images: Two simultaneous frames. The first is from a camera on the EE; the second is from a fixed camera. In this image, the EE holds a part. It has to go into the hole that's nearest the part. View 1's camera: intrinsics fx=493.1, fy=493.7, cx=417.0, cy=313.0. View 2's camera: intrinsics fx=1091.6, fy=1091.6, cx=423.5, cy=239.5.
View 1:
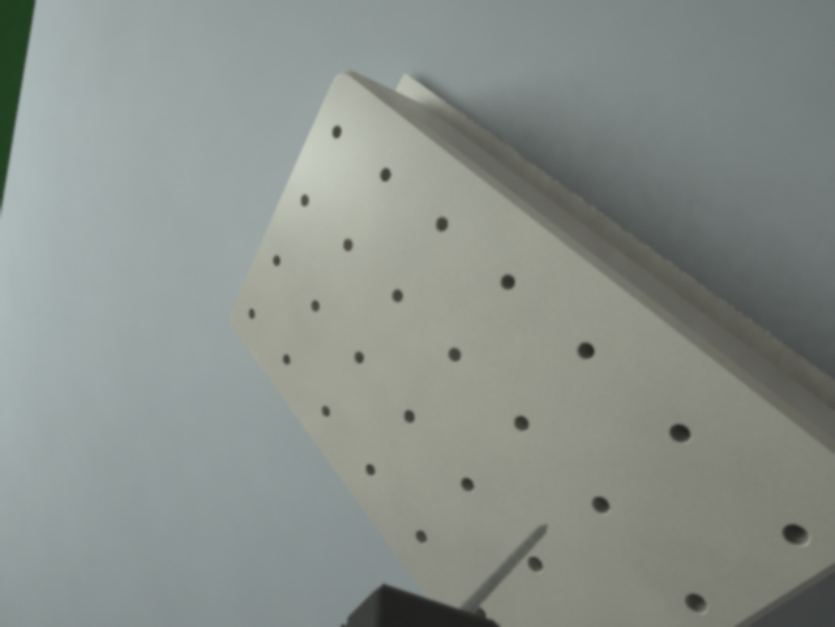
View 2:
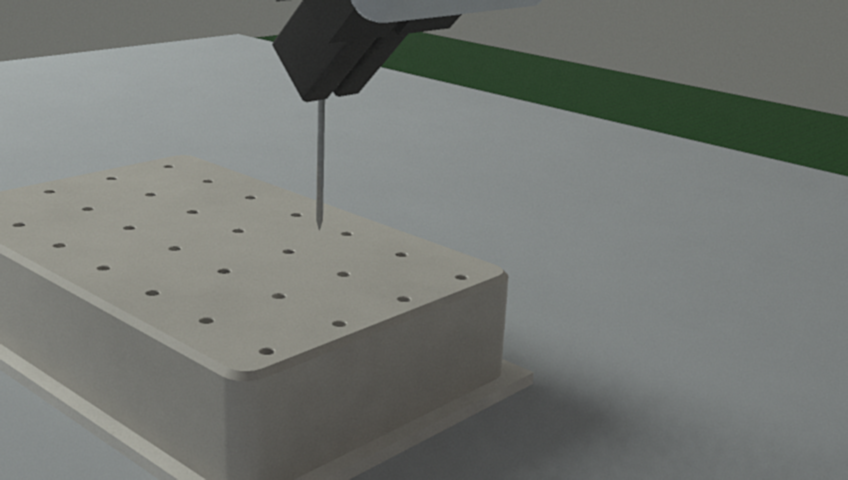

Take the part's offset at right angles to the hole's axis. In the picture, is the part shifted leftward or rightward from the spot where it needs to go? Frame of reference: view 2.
It's shifted leftward.
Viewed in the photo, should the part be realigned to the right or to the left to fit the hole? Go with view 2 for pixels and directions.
Right
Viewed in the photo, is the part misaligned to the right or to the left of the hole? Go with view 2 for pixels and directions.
Left
